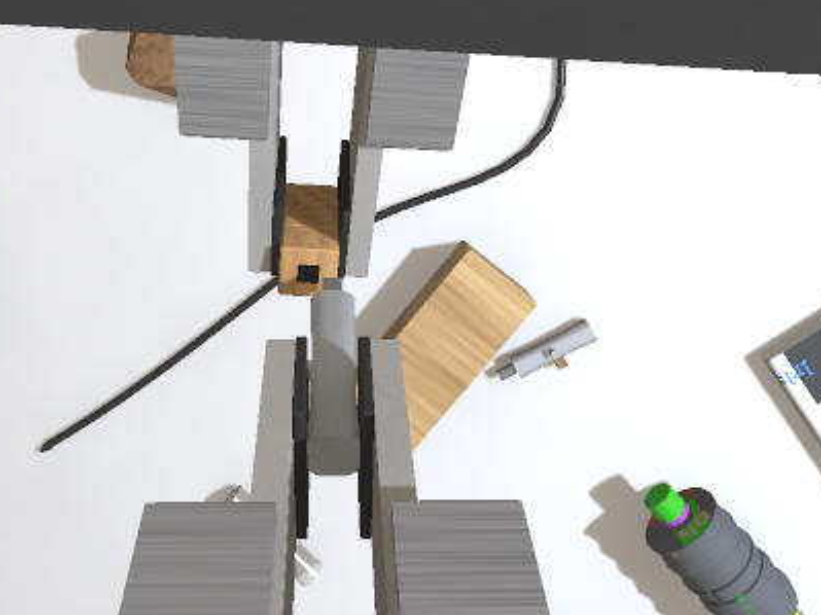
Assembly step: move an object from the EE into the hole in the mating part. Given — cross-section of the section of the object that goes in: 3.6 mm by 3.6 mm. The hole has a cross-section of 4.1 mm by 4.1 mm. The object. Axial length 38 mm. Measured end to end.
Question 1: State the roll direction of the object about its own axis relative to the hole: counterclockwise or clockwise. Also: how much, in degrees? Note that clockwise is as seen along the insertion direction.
Hard to tell from this view: probably between 6.0° clockwise and 25.0° counterclockwise. A closer look or another angle would help.

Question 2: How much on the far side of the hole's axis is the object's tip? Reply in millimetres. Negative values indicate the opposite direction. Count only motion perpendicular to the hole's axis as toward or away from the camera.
-0.4

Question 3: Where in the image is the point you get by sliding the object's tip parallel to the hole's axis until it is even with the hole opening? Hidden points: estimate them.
[332, 272]

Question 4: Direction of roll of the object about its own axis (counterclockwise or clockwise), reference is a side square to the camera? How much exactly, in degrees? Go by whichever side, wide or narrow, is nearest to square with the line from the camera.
Can't tell exactly from this view: probably between 19.0° clockwise and 12.0° counterclockwise. A closer look or another angle would help.

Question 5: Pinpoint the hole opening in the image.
[308, 274]

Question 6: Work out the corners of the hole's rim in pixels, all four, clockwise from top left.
[297, 264], [319, 265], [318, 283], [296, 282]

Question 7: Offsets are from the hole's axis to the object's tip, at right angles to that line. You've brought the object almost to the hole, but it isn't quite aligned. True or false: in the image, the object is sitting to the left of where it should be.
False

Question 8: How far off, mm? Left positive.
-4.4 mm

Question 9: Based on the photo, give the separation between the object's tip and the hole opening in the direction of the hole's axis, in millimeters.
3.7 mm

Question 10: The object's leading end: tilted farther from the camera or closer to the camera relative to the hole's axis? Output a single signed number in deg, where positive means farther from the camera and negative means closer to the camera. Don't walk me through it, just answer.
-3.0

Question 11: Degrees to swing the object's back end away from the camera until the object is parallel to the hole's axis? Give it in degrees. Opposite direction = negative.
-3.0

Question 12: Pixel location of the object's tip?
[332, 284]

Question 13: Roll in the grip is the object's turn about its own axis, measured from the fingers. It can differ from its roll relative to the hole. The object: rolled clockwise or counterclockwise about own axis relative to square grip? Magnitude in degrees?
Unclear from this view: somewhere between 13.0° clockwise and 18.0° counterclockwise. A closer look or another angle would help.

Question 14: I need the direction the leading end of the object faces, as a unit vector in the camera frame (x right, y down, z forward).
[-0.01, -0.54, 0.84]
